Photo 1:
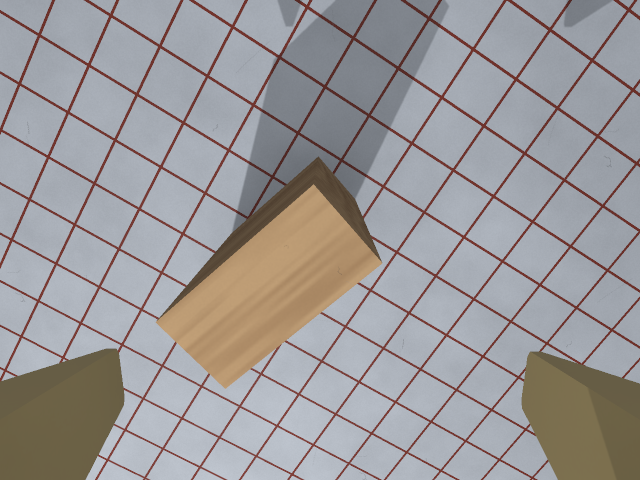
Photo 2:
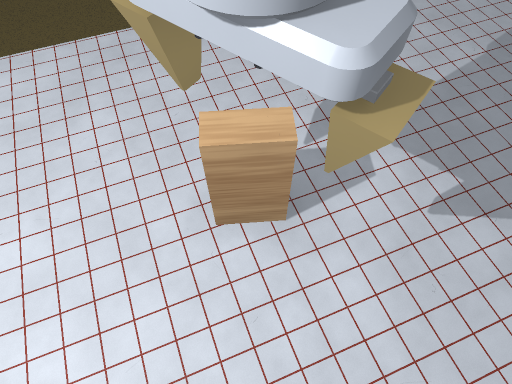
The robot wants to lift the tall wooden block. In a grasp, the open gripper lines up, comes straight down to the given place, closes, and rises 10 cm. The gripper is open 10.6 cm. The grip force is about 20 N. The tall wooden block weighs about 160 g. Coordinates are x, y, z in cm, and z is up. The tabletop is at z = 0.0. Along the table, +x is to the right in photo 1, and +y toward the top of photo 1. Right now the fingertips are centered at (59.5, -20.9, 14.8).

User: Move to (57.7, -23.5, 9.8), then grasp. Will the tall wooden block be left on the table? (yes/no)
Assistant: yes
